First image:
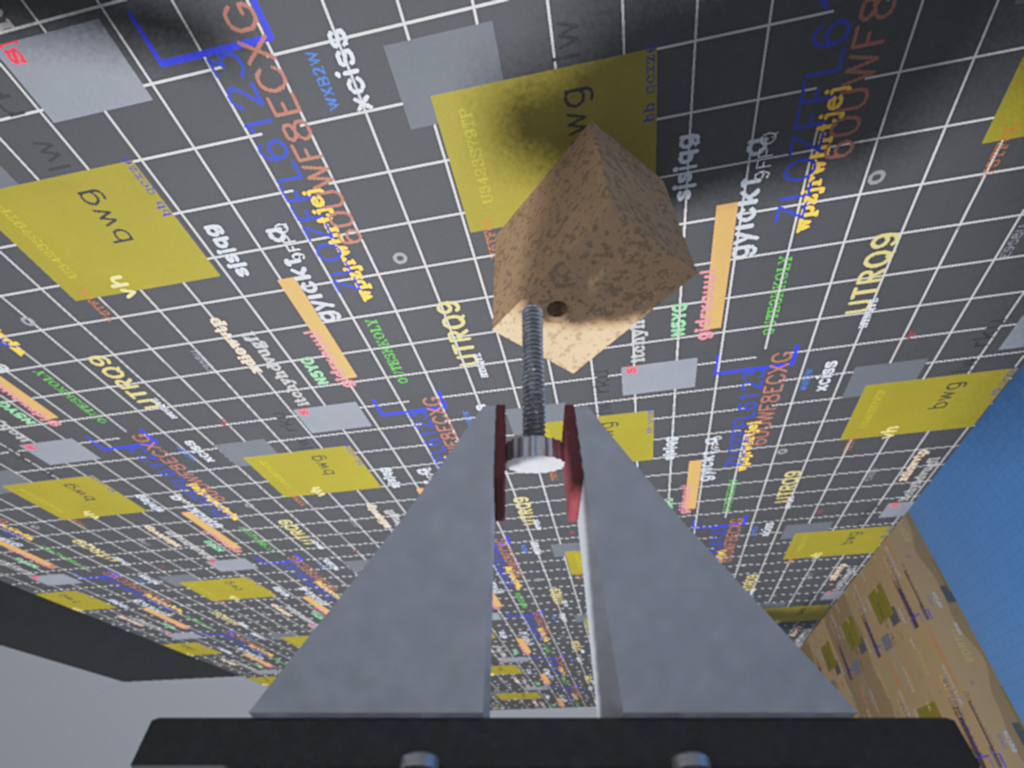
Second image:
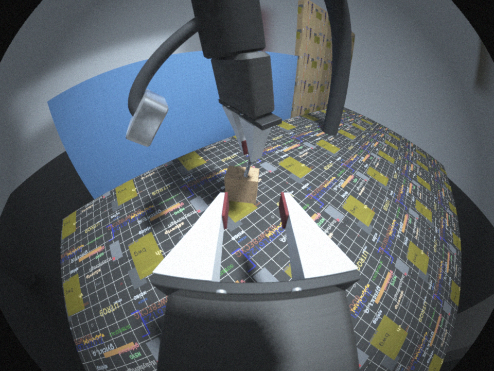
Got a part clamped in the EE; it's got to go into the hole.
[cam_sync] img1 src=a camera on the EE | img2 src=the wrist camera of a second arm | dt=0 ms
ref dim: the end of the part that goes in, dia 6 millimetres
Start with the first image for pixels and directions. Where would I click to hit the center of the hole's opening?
[557, 312]

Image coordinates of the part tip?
[532, 310]

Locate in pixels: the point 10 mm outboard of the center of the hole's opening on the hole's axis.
[559, 336]

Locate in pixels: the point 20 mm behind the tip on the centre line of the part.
[533, 376]

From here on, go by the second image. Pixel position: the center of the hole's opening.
[247, 175]

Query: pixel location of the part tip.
[245, 176]

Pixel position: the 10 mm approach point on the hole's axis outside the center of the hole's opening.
[247, 170]

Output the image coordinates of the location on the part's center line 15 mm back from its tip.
[248, 167]

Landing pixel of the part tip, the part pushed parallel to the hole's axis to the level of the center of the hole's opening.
[245, 180]

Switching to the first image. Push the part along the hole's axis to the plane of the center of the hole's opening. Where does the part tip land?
[531, 292]

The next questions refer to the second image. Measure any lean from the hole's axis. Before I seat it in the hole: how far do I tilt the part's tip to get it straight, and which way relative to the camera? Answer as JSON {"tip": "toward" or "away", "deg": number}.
{"tip": "away", "deg": 8}

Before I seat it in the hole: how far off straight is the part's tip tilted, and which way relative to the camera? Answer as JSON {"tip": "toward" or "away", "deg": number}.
{"tip": "toward", "deg": 8}

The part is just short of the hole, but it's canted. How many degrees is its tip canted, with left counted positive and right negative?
+14°

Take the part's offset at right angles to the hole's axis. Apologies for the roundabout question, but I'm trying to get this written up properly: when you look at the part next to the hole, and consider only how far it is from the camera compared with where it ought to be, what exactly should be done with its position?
Move it farther from the camera

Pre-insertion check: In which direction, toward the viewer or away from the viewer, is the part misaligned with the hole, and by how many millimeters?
Toward the viewer, 10 mm

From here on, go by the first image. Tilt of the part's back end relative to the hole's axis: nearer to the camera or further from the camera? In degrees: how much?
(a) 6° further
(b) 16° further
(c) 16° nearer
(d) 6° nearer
b

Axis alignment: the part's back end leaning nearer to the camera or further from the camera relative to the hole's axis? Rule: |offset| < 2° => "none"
further
